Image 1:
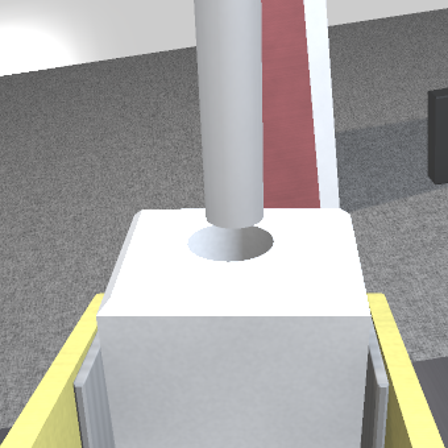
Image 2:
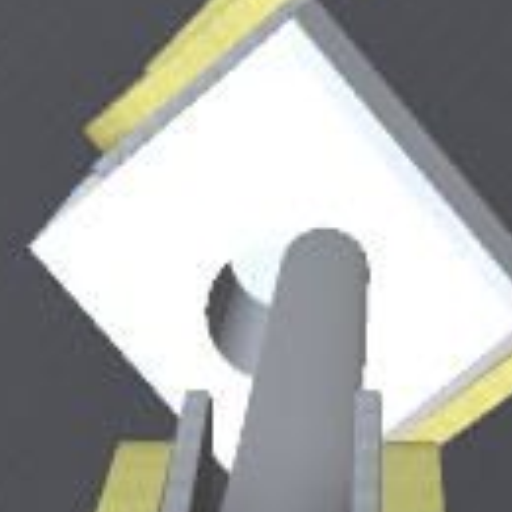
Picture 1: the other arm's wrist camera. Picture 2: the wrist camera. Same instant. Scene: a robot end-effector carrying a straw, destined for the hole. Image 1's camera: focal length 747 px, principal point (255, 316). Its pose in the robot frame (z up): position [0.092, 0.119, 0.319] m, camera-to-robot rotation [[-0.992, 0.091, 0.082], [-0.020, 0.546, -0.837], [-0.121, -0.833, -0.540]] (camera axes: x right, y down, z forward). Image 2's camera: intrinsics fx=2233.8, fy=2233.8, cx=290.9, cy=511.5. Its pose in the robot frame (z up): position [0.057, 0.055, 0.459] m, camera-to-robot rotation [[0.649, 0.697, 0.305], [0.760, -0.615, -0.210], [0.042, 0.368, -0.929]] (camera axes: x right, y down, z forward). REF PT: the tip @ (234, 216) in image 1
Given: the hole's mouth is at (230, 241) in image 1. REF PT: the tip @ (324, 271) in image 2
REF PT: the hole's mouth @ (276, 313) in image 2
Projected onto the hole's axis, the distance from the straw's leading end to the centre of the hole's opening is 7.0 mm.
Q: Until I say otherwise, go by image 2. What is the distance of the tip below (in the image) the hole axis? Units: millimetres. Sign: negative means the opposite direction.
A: -5.2
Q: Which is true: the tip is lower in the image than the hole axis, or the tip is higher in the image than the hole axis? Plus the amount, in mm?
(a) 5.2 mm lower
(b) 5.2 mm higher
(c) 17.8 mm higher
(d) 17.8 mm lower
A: b
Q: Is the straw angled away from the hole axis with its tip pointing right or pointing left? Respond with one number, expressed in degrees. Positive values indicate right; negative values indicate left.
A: 0.1
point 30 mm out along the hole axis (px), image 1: (223, 21)
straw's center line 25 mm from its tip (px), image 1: (227, 14)
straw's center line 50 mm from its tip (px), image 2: (301, 433)
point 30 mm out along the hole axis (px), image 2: (256, 400)
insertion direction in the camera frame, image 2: [0.04, -0.30, 0.95]
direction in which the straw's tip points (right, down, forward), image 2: [0.04, -0.31, 0.95]
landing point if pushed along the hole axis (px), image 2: (326, 255)
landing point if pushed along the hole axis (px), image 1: (236, 263)
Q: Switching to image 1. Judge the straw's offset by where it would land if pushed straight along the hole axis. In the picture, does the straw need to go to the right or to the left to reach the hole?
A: It needs to go to the left.
